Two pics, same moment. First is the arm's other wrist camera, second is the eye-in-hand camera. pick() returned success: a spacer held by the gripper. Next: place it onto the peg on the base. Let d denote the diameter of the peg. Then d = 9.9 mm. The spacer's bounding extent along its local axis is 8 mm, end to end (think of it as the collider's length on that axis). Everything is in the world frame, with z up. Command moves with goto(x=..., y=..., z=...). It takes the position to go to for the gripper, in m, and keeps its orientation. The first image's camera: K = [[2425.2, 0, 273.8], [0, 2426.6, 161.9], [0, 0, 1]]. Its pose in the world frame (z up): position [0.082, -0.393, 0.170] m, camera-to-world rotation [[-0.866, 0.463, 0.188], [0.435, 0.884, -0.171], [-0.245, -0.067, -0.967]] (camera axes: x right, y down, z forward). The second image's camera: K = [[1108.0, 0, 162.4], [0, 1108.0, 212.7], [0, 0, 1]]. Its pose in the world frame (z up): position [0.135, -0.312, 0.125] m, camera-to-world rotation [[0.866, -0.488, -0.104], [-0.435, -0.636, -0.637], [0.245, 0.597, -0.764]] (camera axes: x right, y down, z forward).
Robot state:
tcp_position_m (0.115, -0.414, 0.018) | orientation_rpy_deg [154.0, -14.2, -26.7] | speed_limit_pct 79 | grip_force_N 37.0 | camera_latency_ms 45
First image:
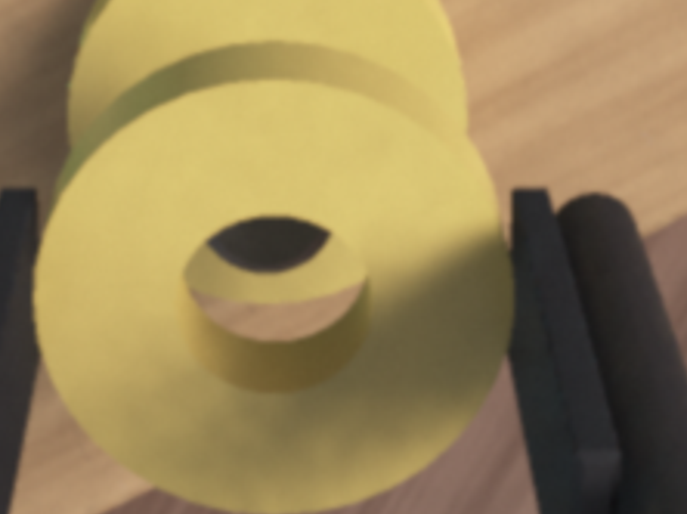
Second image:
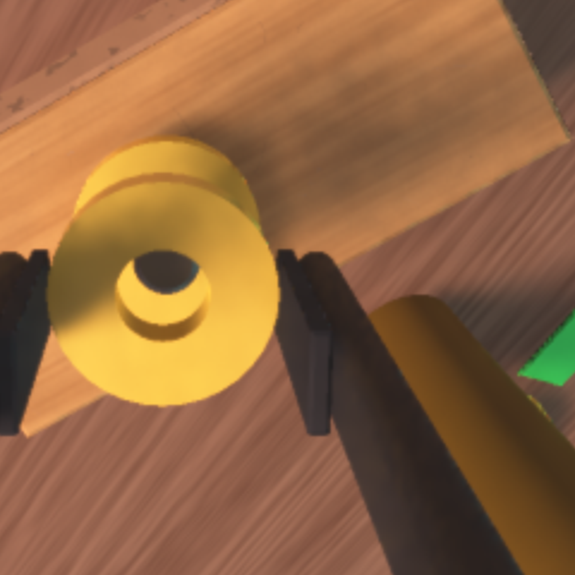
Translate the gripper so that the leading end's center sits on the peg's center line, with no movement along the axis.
goto(x=0.116, y=-0.414, z=0.018)
